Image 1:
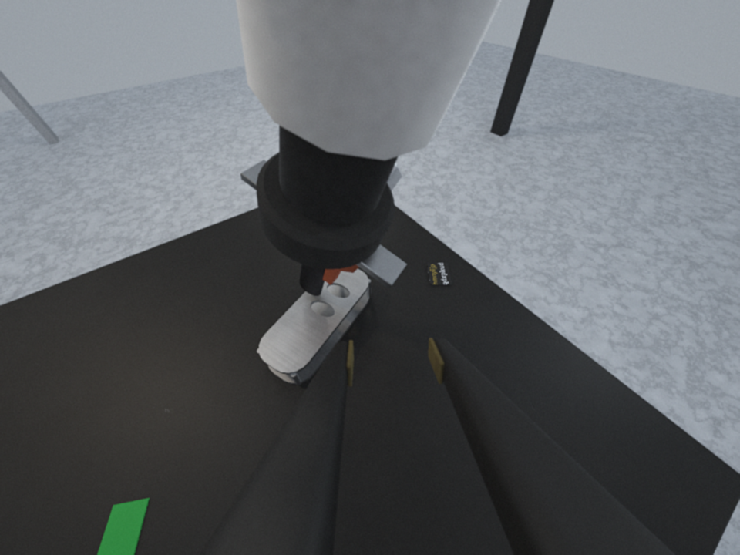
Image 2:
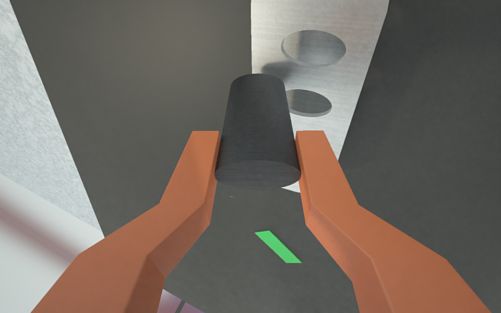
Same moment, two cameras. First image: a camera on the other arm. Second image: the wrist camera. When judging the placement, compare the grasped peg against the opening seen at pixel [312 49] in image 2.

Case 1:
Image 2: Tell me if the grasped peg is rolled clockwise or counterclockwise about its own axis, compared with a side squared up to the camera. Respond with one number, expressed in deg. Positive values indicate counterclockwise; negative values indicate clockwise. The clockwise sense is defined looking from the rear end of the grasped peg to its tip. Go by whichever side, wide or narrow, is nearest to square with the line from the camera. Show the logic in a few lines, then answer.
Across its tip, its midline runs from [231, 87] to [284, 86]
Square to the camera, that would run from [231, 87] to [284, 86]
So it's rolled about 0°
Answer: 0
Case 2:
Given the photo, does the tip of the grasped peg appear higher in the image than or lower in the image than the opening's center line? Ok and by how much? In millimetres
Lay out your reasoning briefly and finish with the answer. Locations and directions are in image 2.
Tip at [257, 86], opening at [312, 49]
Gap along the axis ≈ 8.4 mm
Pushed straight in, it lands at [263, 79]
Its miss has a component of 36.6 px down in the image
Scale that way ≈ 2.26 px/mm
Offset = 36.6 / 2.26 = 16.2 mm
Answer: Lower, 16.2 mm
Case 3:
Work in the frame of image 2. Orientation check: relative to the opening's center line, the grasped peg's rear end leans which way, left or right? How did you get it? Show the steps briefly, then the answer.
Tip at [257, 86]
50 mm back along its center line: [257, 164]
If it were straight, that would be at [201, 156]
The difference has a component of 53.6 px right
At about 3.1 px/mm, that's 53.6 / 3.1 = 17.3 mm
Its rear end leans asin(17.3 / 50) = 20° that way, so its tip points left
Answer: Right
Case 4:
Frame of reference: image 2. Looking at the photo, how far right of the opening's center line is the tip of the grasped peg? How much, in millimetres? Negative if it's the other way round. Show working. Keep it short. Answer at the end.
Tip at [257, 86], opening at [312, 49]
Gap along the axis ≈ 8.4 mm
Pushed straight in, it lands at [263, 79]
Its miss has a component of 44.9 px left
Scale that way ≈ 2.21 px/mm
Offset = 44.9 / 2.21 = 20.3 mm
Answer: -20.3
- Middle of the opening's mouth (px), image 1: [338, 290]
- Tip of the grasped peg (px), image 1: [310, 287]
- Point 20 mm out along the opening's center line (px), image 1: [335, 277]
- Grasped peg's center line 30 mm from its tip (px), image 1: [313, 272]
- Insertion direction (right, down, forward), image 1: [0.02, 0.64, 0.77]
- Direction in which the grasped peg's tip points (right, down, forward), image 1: [-0.27, 0.46, 0.85]
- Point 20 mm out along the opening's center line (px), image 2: [301, 67]
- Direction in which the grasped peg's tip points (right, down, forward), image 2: [0.02, -0.68, 0.73]
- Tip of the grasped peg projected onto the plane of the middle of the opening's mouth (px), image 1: [311, 292]
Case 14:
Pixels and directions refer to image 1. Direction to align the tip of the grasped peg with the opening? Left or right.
Right
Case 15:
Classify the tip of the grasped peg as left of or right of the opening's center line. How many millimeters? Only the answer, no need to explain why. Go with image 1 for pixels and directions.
Left, 25.5 mm
